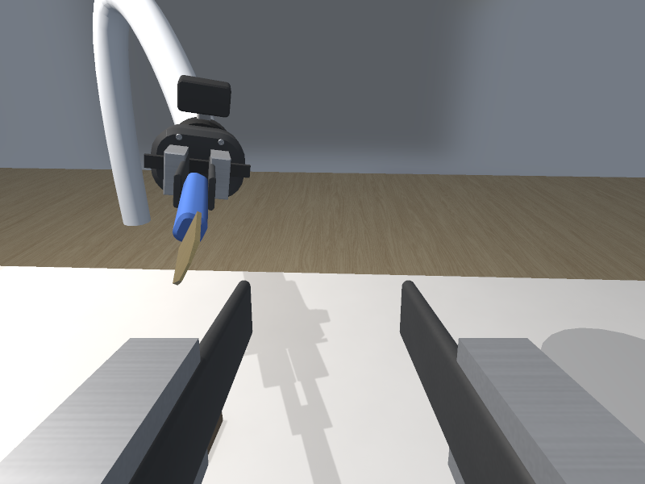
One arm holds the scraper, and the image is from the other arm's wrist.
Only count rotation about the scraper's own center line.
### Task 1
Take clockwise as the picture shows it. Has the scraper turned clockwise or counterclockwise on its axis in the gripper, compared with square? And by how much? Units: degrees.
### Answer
22 deg clockwise
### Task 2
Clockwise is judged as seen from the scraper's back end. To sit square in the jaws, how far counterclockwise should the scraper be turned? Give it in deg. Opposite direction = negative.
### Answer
-22
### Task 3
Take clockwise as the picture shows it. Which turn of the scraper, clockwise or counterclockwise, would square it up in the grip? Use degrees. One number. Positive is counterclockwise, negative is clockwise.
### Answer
22
